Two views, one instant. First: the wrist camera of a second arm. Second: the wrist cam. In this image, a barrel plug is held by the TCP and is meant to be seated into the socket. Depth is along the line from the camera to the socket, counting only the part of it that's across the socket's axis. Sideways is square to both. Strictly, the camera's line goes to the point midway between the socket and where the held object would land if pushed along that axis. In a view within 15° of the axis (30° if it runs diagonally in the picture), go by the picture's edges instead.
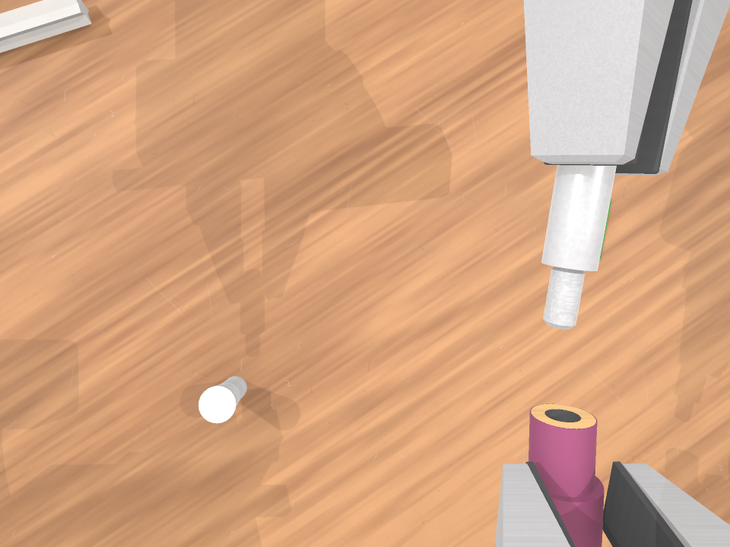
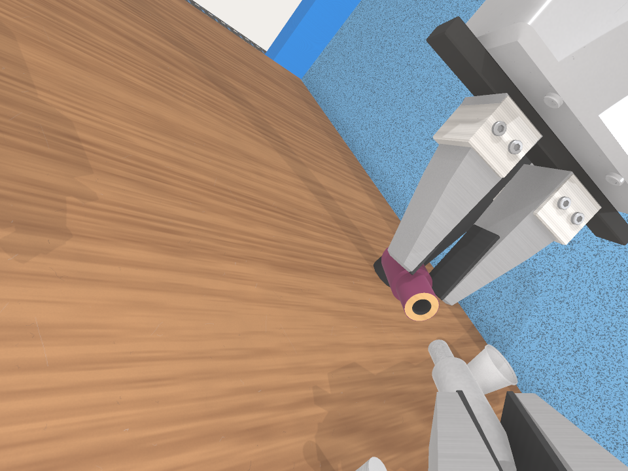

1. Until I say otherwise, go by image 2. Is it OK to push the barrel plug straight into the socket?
Not yet. Swing the barrel plug's rear end 7 degrees farther from the camera, pivoting on its tip. Shift the barrel plug 1 mm right and 1 mm closer to the camera. Then push it straight in.
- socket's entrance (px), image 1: (562, 415)
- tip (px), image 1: (558, 326)
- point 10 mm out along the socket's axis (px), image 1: (564, 361)
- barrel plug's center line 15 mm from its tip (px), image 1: (572, 244)
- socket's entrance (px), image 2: (421, 307)
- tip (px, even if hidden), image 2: (437, 346)
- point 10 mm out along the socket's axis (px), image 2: (431, 327)
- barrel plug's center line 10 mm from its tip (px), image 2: (448, 369)
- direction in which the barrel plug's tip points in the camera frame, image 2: [0.00, -0.31, 0.95]
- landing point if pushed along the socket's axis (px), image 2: (420, 310)
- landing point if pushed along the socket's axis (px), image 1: (555, 413)
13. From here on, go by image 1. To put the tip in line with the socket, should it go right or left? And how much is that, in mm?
1 mm right
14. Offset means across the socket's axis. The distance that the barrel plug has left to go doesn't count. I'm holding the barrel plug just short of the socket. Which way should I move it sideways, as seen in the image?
Right.
